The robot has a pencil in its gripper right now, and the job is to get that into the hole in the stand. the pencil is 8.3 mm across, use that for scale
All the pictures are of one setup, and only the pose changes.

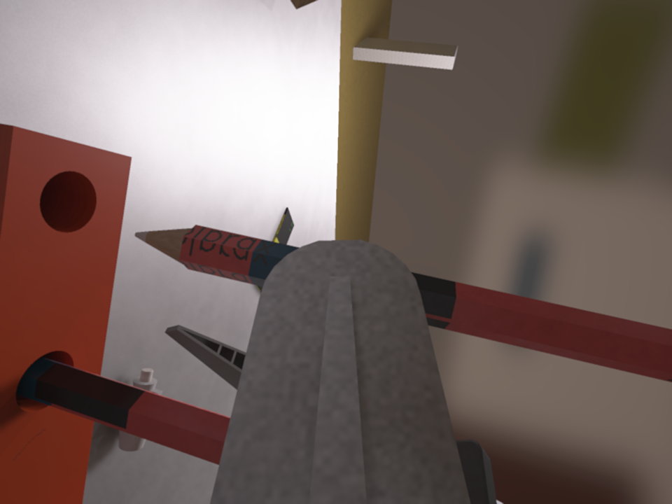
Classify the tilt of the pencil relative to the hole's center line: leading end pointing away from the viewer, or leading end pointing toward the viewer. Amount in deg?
toward, 6 deg
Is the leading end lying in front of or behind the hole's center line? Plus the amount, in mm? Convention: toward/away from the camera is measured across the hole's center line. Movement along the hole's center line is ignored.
behind, 1.0 mm
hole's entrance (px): (70,202)
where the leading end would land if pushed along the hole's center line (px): (70,219)

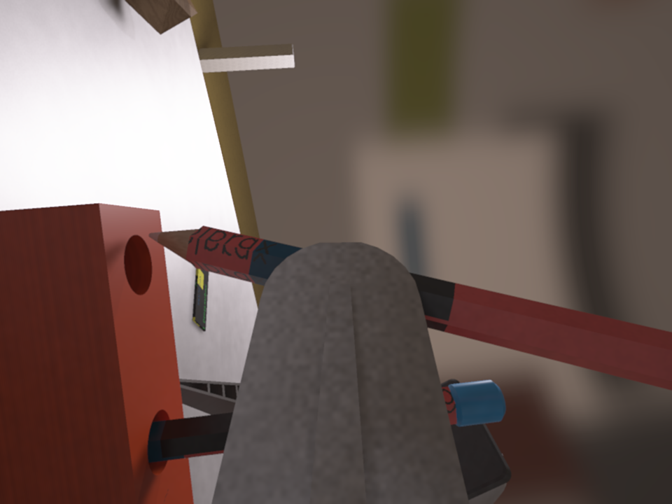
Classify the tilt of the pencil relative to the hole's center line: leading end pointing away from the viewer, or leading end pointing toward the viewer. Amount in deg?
away, 18 deg
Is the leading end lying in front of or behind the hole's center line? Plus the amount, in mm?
behind, 0.4 mm
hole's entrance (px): (139,264)
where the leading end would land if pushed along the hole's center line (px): (136,236)

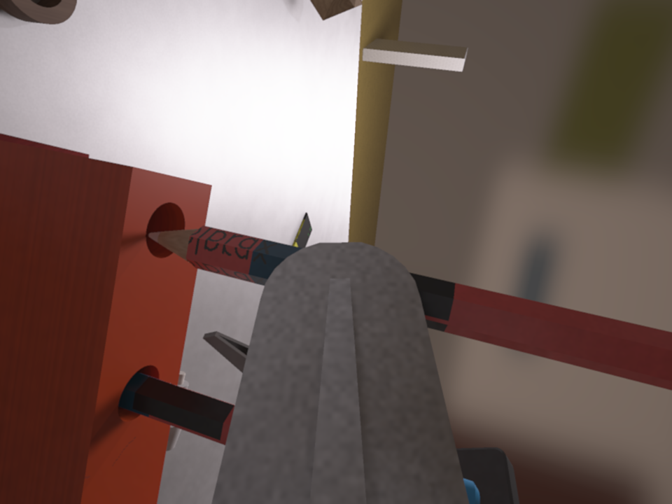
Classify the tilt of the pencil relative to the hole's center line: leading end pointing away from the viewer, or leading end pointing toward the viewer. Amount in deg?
0 deg
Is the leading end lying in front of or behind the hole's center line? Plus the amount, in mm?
in front, 4.6 mm
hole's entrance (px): (166,230)
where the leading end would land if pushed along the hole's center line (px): (149,234)
